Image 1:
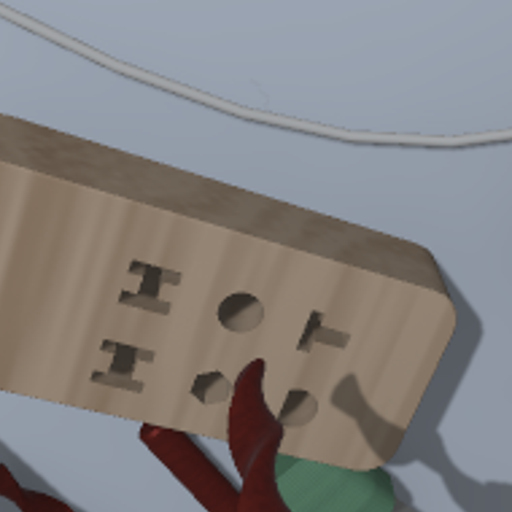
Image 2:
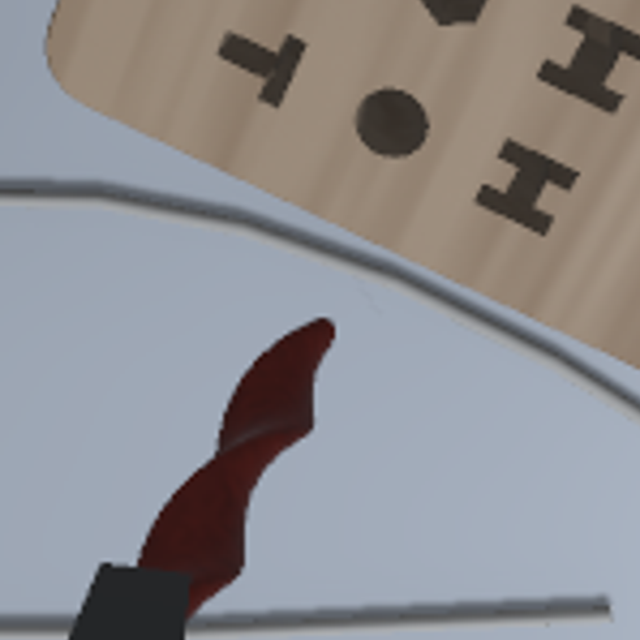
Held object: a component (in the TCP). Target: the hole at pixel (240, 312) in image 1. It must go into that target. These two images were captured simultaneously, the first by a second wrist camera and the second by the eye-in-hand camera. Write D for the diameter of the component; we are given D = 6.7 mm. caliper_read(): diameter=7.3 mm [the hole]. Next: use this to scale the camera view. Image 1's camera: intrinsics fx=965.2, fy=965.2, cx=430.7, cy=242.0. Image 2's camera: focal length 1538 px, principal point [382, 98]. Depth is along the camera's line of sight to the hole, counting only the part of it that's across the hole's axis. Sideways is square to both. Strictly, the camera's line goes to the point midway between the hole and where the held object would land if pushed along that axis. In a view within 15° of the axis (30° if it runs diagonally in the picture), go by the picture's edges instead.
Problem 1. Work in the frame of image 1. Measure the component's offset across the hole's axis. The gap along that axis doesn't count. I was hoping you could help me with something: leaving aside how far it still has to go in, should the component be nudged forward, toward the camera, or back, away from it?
back

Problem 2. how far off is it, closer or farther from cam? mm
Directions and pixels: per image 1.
closer, 7 mm

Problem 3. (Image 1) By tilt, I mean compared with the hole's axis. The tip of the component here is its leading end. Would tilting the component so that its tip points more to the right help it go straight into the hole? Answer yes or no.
yes

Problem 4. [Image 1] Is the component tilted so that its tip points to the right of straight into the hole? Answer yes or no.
no

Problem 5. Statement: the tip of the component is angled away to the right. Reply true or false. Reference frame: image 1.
false

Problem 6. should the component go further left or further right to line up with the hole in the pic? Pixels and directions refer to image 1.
further left

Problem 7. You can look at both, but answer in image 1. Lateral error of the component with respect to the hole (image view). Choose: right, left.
Right
